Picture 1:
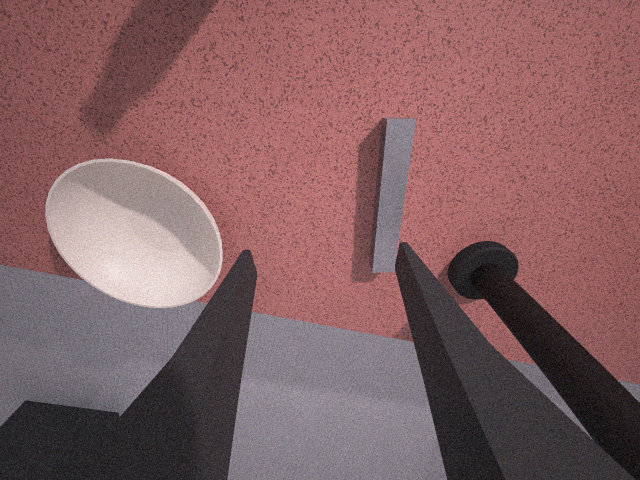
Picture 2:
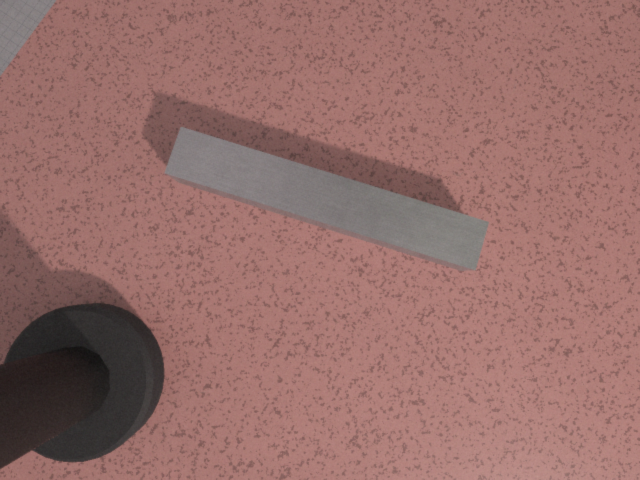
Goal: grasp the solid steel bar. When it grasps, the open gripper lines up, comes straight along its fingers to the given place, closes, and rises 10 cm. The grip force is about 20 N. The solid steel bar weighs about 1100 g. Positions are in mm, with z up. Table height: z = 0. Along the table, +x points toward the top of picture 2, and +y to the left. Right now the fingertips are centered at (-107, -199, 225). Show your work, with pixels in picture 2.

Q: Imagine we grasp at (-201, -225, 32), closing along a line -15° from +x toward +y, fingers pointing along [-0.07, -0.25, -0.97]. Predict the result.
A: Open fingertips: (490, 301) and (515, 190)
Their height above the table: 32 mm
Way in: clear.
Between the pads: nothing. They close 19 mm to the side of it.
Answer: The fingers miss it, and close on air.
